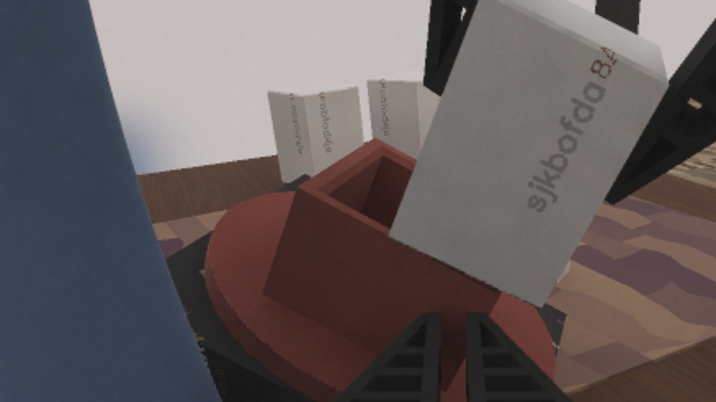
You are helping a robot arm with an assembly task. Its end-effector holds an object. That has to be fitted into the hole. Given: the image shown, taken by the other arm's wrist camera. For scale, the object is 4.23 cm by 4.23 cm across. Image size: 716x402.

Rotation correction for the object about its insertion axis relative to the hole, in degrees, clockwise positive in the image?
+3

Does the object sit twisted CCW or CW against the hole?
It sits twisted 3° CCW.

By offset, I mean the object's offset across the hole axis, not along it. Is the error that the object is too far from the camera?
No

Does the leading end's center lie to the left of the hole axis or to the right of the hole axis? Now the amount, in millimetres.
right, 17 mm

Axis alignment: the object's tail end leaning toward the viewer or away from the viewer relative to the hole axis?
toward

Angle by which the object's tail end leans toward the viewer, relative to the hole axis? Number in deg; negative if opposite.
2

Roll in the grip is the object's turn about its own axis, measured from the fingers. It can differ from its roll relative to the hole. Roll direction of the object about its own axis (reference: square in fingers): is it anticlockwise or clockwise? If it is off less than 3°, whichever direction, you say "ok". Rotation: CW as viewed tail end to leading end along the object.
ok

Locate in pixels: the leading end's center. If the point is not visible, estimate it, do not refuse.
[478, 241]

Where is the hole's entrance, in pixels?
[430, 206]

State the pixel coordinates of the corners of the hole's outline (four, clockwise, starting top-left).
[326, 191], [384, 149], [514, 219], [484, 276]

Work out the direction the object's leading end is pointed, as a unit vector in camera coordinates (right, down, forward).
[-0.37, 0.74, 0.56]

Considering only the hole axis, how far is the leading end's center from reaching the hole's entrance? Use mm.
1 mm

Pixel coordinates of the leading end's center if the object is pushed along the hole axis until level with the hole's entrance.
[476, 246]
